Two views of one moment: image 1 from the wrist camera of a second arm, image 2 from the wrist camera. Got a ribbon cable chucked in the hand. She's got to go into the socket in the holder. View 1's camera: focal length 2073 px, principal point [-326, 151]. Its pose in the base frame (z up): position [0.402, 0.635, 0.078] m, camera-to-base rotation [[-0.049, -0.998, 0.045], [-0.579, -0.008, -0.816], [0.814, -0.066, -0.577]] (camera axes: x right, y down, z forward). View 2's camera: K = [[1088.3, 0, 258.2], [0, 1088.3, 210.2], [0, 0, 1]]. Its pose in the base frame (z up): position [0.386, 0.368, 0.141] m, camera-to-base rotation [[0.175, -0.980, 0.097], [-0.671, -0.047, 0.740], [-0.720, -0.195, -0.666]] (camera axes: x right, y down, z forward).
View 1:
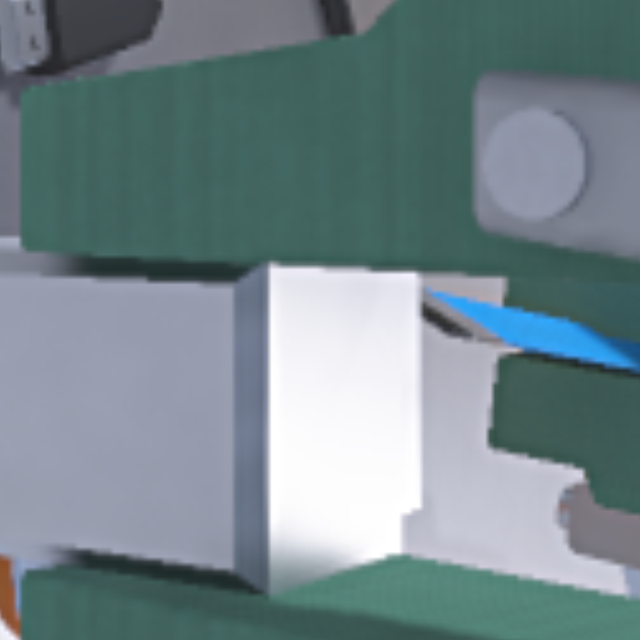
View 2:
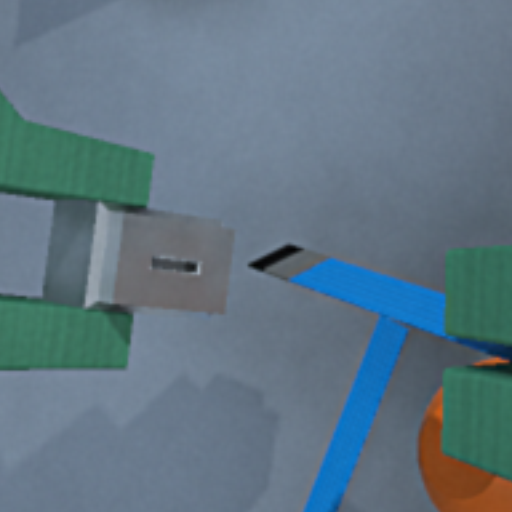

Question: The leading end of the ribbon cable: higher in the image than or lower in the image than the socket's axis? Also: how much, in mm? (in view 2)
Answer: higher, 3.1 mm
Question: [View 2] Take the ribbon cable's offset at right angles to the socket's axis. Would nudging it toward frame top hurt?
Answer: Yes
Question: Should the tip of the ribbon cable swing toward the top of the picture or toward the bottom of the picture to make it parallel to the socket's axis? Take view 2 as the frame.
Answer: down
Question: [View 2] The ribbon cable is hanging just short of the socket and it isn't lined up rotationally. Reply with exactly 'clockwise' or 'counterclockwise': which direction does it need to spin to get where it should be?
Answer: clockwise
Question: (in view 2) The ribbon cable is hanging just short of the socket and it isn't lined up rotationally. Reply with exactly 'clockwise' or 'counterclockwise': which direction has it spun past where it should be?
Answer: counterclockwise
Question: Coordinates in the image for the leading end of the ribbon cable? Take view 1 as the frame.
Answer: [407, 305]
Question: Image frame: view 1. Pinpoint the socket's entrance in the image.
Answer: [253, 374]
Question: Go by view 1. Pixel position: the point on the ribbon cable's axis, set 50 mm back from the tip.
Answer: [631, 351]
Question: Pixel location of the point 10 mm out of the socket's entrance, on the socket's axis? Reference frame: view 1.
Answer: [322, 362]
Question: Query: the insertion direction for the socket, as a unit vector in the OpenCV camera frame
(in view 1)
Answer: [-0.67, 0.00, -0.74]
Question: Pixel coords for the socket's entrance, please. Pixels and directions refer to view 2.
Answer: [176, 265]
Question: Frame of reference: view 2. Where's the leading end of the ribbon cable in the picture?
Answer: [268, 255]
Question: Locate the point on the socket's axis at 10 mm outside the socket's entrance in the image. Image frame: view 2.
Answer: [209, 269]
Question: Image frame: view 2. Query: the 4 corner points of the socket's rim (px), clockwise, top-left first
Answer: [154, 257], [199, 262], [197, 272], [152, 267]
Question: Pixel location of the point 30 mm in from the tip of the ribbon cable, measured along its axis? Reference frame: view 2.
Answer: [409, 303]
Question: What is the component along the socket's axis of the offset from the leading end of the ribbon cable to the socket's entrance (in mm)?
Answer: 24.5 mm
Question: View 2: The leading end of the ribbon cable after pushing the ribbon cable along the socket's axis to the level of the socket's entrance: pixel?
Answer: [180, 246]
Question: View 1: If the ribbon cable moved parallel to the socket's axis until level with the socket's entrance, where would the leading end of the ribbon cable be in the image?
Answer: [249, 326]
